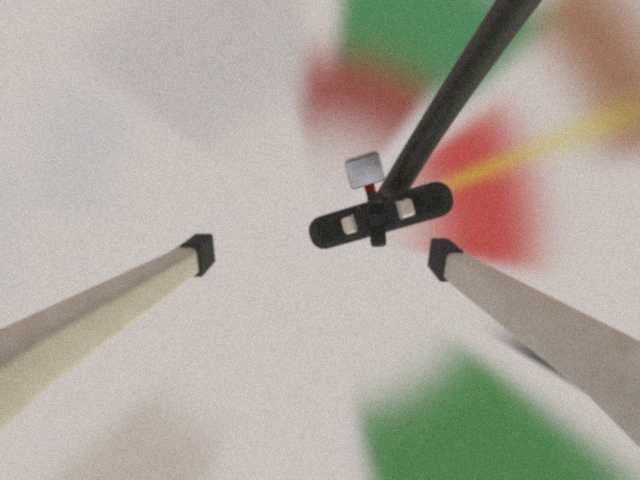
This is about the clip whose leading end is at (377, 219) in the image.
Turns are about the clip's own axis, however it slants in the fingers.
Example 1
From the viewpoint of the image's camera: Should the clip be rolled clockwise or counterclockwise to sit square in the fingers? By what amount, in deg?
counterclockwise, 12 degrees
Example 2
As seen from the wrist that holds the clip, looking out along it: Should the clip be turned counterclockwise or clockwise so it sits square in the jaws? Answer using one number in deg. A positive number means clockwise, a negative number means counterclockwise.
12
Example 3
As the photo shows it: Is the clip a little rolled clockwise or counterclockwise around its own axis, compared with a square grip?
clockwise
